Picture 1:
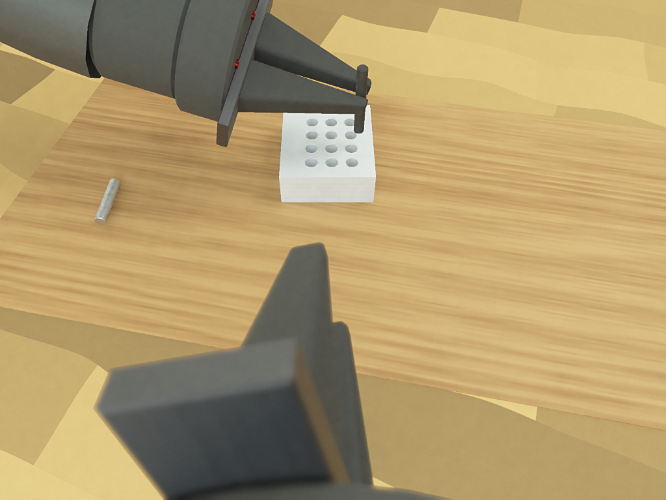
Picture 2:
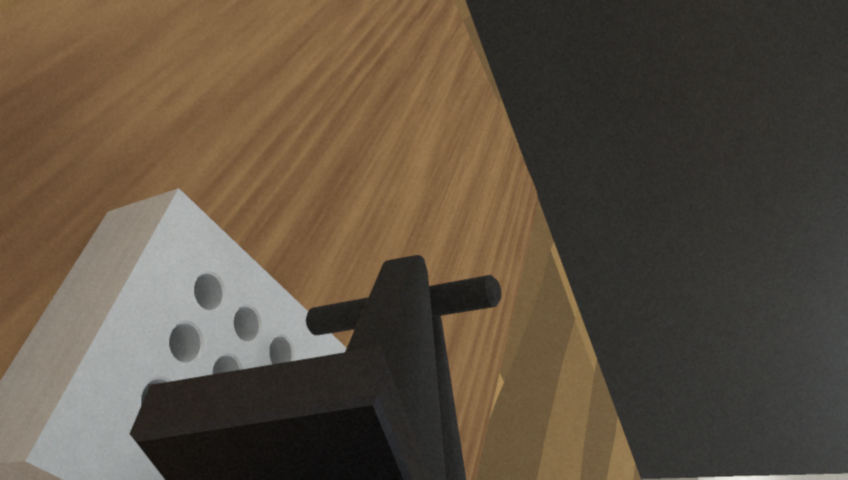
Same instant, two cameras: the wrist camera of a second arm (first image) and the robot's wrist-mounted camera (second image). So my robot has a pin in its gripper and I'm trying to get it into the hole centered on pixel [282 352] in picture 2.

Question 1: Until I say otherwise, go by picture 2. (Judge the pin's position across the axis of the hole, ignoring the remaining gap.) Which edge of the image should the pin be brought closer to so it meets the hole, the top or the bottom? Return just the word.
bottom
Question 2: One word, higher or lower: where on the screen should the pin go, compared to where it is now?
lower
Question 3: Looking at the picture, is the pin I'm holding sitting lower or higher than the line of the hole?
higher
